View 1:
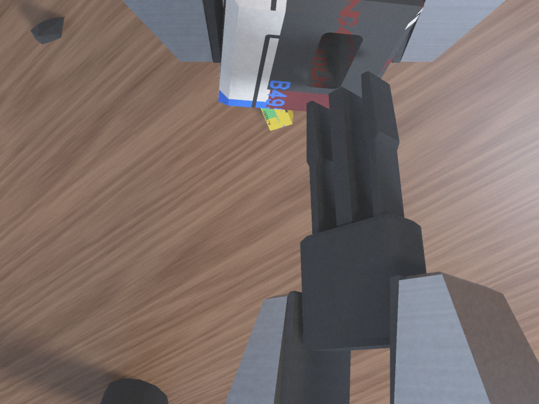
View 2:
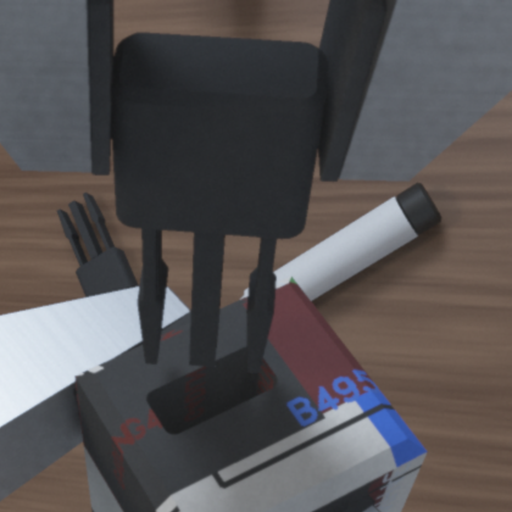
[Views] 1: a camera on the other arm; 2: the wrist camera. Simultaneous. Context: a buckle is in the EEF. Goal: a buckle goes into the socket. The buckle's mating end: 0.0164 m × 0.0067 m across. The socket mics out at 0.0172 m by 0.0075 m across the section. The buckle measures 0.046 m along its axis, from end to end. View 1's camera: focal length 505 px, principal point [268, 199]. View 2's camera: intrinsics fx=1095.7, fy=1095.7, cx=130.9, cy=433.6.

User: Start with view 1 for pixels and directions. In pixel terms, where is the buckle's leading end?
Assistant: [346, 94]

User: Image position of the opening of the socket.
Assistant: [331, 63]

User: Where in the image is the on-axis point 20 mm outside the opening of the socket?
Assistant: [336, 158]

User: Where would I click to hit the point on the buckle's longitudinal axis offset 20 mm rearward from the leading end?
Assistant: [354, 195]

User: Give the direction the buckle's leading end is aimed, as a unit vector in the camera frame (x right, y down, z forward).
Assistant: [-0.01, -0.94, 0.34]

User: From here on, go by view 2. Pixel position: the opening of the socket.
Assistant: [212, 389]

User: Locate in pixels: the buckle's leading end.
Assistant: [204, 347]

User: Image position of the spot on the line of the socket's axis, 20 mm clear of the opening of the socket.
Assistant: [219, 299]

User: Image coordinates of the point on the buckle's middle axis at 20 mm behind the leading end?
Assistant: [209, 244]

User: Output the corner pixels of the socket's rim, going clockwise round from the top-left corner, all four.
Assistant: [142, 395], [252, 343], [282, 383], [169, 438]

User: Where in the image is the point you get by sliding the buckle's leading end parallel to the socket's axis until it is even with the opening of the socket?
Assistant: [202, 375]

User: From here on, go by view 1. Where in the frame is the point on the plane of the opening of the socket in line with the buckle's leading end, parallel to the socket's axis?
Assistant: [345, 64]

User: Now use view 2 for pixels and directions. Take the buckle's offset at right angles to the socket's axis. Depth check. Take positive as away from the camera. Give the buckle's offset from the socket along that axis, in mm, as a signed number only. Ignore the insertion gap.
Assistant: +2.1

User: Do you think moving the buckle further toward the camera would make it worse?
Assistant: No

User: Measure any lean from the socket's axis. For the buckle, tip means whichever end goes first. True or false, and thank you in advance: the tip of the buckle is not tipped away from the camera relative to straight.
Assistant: True

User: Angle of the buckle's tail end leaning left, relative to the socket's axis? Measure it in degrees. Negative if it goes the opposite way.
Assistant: 0.2

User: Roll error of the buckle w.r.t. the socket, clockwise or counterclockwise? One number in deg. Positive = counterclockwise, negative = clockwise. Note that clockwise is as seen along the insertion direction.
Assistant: -35.1

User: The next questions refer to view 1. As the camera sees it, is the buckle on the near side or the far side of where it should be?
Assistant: the far side

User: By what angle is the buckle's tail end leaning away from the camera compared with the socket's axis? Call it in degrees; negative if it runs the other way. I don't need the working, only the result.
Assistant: 1.1

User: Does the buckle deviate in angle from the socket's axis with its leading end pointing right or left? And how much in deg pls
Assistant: 1.1° left

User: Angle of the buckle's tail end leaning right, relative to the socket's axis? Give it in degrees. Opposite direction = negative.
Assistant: 1.1
